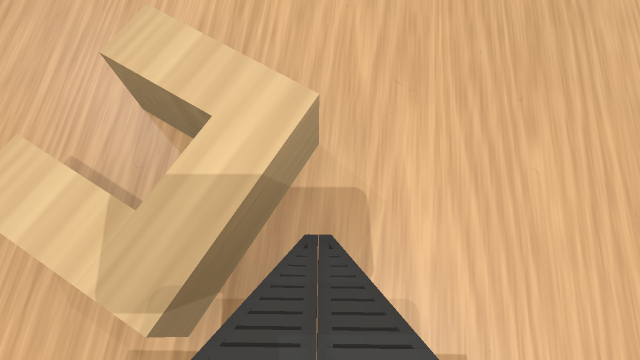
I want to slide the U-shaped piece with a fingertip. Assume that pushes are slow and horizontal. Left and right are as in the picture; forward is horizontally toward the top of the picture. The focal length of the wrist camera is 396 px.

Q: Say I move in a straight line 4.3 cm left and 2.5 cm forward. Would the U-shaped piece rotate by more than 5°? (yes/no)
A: no

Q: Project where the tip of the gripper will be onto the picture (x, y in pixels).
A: [180, 178]

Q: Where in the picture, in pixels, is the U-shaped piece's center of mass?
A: [178, 173]

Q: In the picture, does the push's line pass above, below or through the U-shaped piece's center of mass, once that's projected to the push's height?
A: Through it

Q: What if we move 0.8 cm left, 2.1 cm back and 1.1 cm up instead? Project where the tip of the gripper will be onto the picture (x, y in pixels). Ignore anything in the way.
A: [285, 334]

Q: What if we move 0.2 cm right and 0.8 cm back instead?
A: [324, 284]

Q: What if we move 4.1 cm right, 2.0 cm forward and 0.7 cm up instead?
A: [455, 187]
